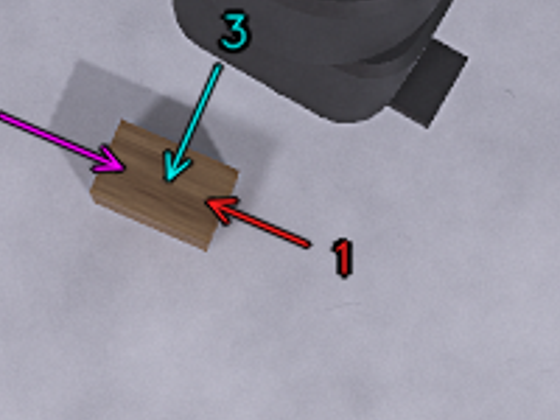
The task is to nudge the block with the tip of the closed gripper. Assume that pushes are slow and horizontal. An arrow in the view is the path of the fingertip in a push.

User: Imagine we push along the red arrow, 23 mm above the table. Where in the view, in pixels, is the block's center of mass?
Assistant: [164, 187]

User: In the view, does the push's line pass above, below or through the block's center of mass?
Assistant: Through it

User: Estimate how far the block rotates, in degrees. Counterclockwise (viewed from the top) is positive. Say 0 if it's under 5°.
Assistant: 0
